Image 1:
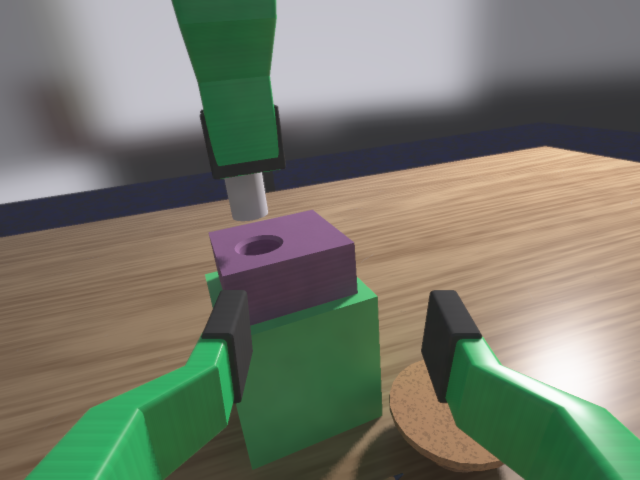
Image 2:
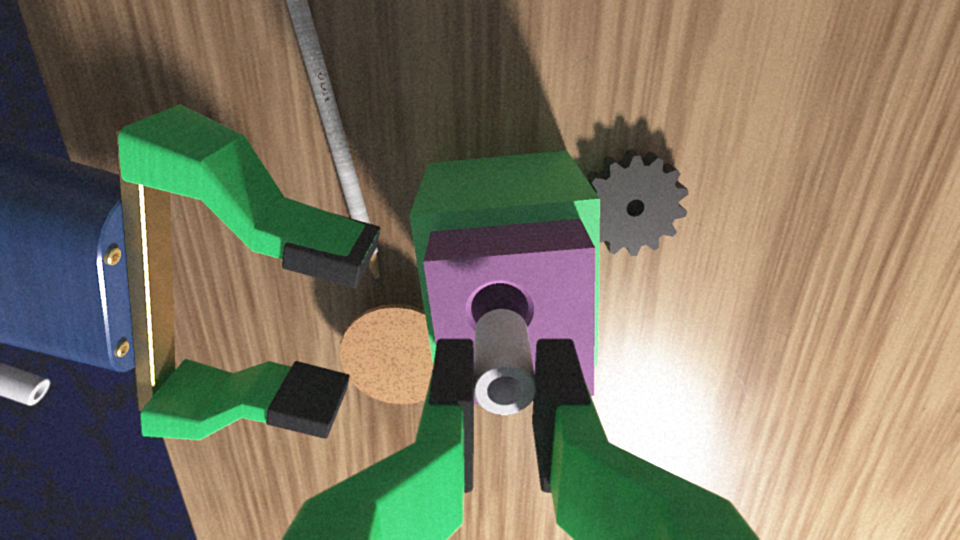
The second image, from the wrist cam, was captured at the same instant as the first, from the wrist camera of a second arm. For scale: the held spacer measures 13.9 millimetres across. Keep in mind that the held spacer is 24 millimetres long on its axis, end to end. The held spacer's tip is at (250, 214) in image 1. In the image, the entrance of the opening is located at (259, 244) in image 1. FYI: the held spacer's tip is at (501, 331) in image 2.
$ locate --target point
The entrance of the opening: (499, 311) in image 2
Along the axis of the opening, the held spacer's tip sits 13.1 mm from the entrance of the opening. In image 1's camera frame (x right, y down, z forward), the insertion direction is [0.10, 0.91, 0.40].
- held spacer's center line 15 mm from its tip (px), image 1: (243, 176)
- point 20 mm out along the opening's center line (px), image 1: (250, 197)
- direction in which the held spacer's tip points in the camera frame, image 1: [0.10, 0.91, 0.40]
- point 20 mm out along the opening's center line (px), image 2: (502, 351)
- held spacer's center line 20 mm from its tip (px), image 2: (504, 379)
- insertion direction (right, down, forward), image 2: [0.00, -0.43, 0.90]
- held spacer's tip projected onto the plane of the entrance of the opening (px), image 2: (499, 307)
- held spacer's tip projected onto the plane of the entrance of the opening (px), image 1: (255, 245)
